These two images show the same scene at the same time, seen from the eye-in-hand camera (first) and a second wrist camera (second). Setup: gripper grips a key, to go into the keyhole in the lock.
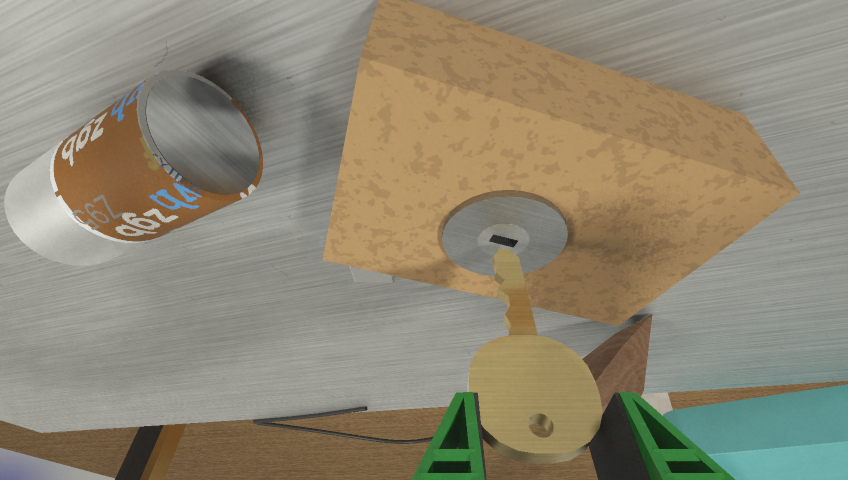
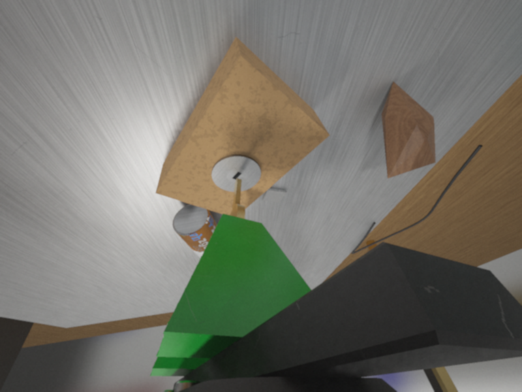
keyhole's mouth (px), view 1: [503, 240]
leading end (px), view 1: [502, 252]
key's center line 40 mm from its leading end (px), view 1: [535, 411]
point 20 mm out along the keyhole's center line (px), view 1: [508, 312]
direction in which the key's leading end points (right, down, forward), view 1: [0.00, -0.66, 0.76]
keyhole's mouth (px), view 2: [236, 175]
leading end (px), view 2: [238, 179]
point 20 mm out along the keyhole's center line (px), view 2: [239, 201]
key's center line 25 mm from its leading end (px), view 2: [235, 210]
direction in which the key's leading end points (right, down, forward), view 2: [-0.02, -0.69, 0.72]
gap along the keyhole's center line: 3.0 mm
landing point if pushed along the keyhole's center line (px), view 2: [237, 176]
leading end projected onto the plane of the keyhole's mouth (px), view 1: [502, 242]
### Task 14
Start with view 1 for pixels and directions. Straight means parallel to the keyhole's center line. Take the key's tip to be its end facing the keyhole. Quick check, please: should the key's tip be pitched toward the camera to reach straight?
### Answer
Yes
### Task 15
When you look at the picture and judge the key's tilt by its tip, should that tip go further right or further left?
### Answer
The tip should go further right.
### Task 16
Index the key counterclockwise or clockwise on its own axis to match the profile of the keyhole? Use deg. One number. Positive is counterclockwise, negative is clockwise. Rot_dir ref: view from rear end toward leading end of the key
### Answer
-17
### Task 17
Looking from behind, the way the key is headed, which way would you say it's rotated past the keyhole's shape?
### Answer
Counterclockwise.
